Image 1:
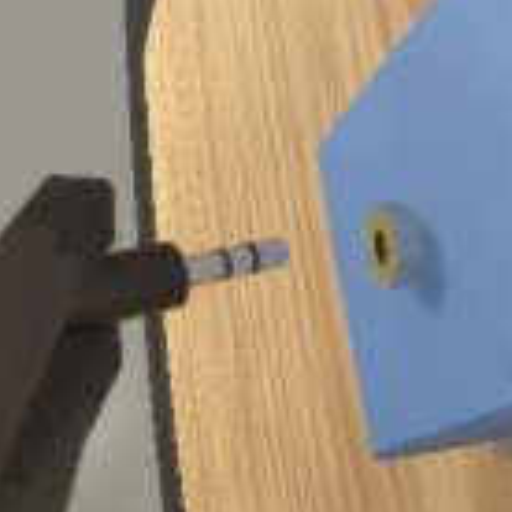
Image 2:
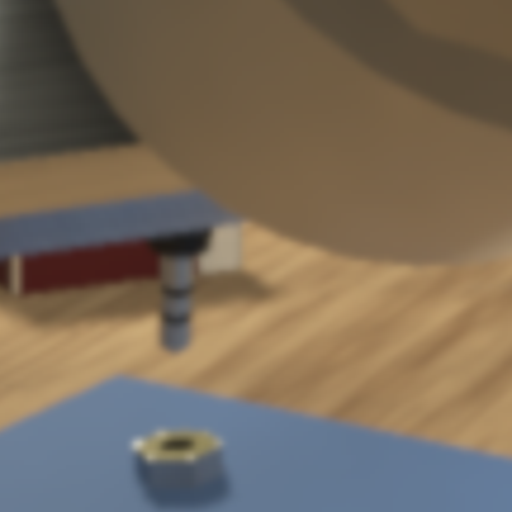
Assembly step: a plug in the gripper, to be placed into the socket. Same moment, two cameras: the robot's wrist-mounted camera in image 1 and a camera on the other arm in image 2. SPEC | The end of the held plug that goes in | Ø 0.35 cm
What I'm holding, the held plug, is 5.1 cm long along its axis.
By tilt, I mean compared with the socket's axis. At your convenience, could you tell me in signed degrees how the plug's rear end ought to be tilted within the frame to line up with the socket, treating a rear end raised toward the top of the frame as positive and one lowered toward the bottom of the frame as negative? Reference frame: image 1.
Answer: +5°
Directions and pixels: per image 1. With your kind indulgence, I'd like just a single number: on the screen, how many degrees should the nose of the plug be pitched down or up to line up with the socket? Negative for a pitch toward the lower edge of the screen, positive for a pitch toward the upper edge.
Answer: -5°
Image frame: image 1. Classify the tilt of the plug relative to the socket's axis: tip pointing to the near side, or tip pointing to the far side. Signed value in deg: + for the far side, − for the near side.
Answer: 17
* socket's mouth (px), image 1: (380, 247)
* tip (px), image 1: (283, 251)
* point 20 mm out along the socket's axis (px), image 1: (208, 266)
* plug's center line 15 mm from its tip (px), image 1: (164, 276)
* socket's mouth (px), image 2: (177, 445)
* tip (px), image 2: (174, 346)
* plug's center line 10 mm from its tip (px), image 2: (177, 271)
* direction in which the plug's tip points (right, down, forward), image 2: [-0.04, 0.86, 0.51]
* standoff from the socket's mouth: 11.4 mm
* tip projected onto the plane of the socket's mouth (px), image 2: (183, 443)
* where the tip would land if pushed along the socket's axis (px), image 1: (380, 240)
